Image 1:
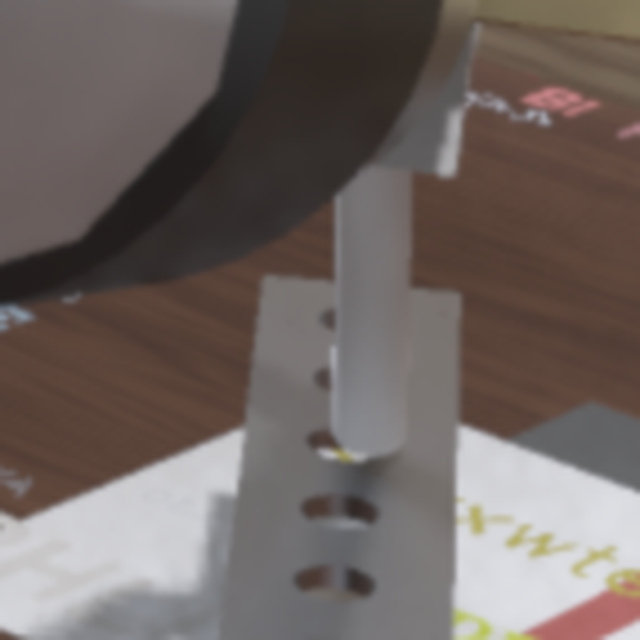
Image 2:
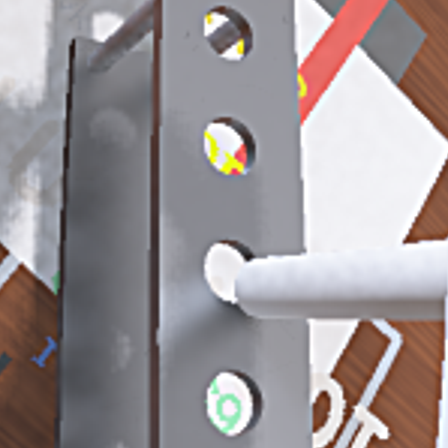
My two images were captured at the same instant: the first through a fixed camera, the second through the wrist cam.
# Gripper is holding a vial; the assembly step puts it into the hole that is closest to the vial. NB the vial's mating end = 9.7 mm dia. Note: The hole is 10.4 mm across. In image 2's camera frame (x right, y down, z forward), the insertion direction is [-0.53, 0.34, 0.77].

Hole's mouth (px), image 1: (345, 443)
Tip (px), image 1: (370, 438)
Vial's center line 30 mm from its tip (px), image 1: (373, 245)
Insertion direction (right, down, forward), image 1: [-0.09, 0.91, 0.40]
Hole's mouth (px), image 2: (232, 270)
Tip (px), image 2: (257, 288)
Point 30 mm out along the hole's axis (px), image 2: (345, 228)
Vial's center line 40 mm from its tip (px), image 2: (409, 282)
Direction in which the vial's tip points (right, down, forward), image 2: [-0.47, 0.20, 0.86]
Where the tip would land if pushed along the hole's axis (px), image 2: (249, 291)
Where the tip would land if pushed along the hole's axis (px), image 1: (368, 455)
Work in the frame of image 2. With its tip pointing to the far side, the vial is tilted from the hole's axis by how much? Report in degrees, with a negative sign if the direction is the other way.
7.3
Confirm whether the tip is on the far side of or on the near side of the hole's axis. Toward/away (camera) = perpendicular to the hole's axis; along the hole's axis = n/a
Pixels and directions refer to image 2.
Far side
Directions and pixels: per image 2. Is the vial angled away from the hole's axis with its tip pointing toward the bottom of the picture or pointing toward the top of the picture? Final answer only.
Up
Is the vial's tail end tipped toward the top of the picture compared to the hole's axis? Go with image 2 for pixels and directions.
No
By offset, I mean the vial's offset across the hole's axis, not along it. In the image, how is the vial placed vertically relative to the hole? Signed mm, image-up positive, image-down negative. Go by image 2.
-4 mm
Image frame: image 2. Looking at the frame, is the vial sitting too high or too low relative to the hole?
Too low
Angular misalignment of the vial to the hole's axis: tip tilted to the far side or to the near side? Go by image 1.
Far side
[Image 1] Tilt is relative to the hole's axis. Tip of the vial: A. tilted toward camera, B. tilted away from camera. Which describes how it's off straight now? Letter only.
B
